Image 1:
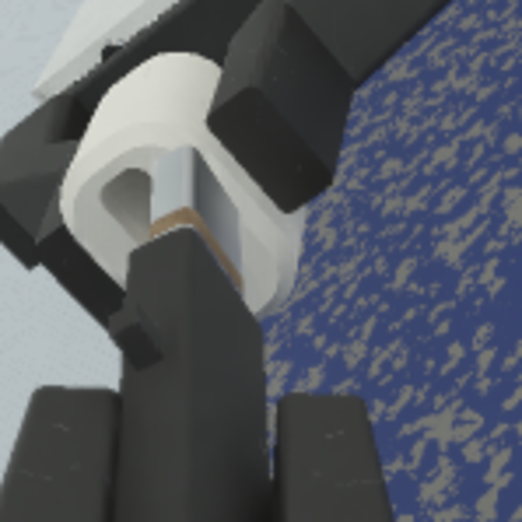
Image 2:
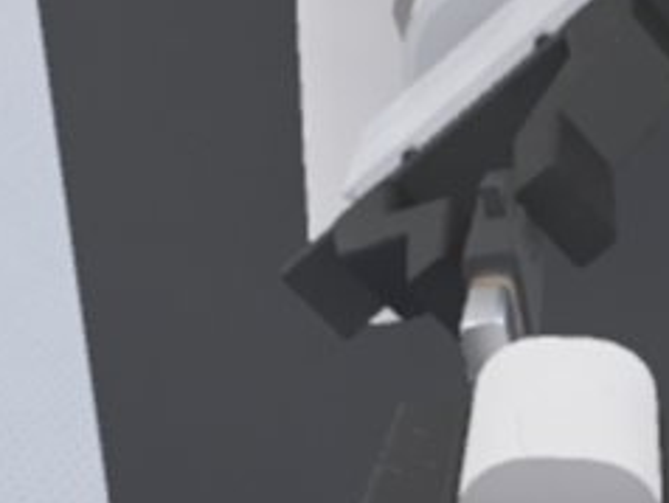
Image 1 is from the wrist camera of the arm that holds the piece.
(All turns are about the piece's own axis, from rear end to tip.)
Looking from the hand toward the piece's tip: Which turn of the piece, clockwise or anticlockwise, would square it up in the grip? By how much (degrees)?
clockwise, 31.2°
